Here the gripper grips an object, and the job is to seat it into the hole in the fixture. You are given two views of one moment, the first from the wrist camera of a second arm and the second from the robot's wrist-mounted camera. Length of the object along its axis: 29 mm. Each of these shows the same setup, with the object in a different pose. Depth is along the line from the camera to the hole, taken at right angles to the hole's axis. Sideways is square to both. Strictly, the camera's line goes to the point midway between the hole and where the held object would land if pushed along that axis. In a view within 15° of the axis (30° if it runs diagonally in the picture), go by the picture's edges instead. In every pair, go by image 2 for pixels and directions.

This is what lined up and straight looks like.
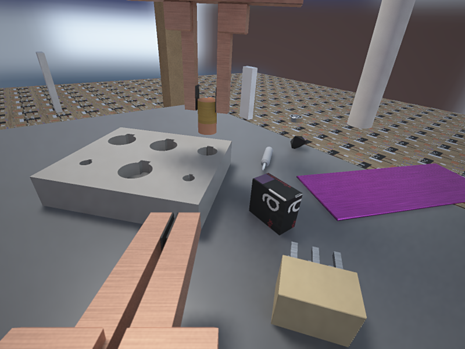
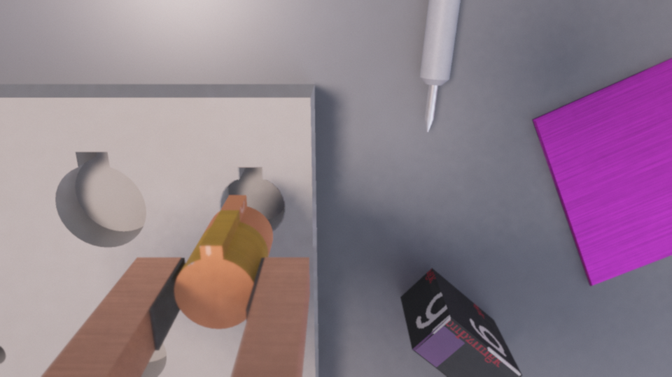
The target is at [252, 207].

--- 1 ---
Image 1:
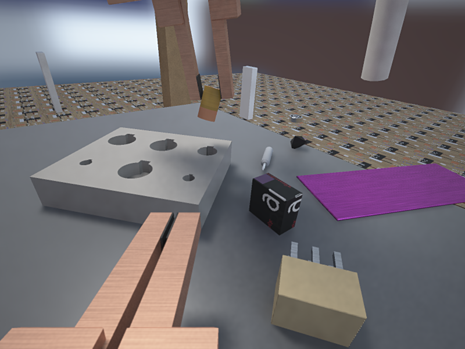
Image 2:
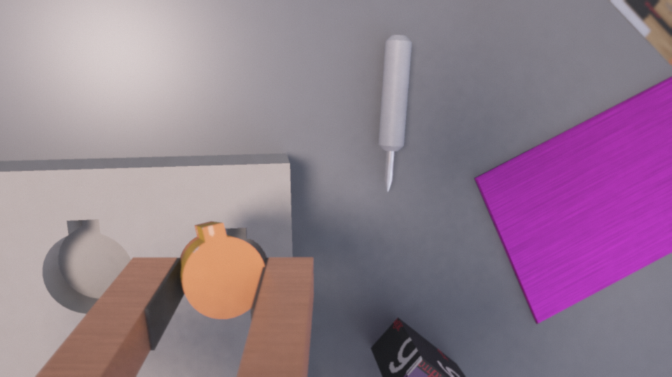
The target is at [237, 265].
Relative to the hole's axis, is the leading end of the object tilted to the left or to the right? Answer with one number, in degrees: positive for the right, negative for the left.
-8

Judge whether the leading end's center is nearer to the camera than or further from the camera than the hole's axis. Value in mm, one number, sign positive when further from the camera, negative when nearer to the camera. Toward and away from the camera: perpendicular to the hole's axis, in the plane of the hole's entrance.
-8.9

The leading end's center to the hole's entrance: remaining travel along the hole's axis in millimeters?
27.9 mm

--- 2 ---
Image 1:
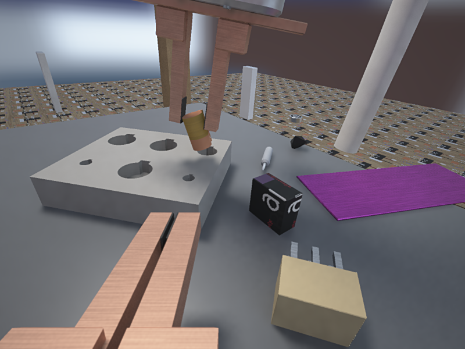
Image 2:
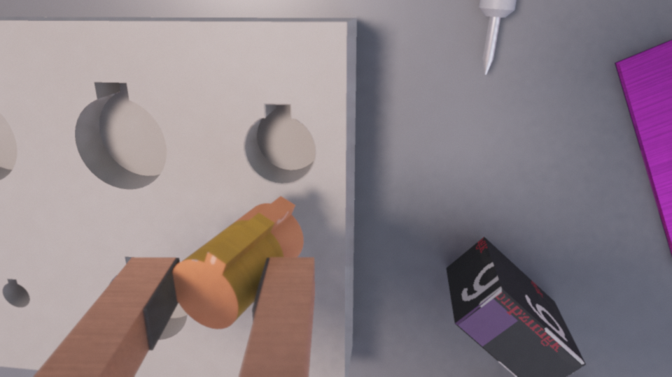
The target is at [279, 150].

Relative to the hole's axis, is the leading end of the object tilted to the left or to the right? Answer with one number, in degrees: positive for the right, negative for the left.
+17

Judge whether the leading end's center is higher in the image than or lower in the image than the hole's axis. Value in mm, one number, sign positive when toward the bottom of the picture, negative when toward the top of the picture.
+18.3

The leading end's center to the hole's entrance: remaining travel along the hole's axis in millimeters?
12.6 mm

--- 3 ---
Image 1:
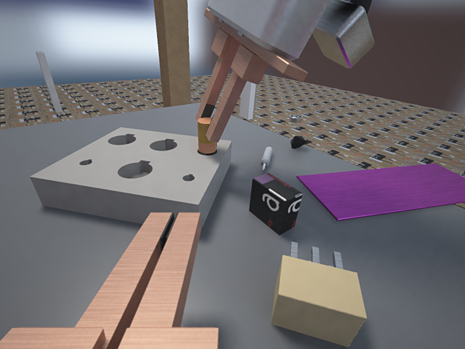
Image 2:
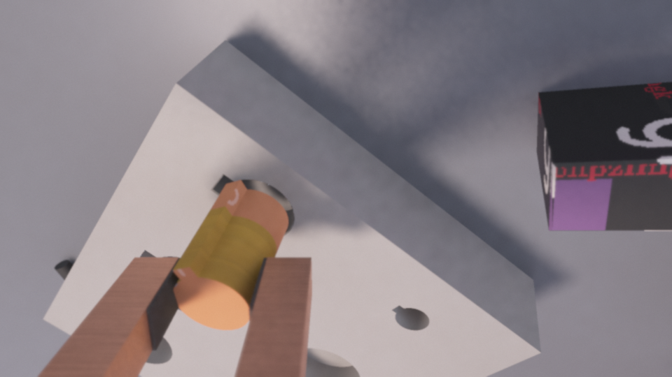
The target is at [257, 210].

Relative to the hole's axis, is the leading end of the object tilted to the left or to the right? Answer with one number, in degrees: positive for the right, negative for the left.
-2

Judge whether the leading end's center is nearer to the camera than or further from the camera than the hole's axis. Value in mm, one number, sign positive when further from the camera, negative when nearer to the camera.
0.0

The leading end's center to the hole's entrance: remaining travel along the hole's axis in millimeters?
1.7 mm
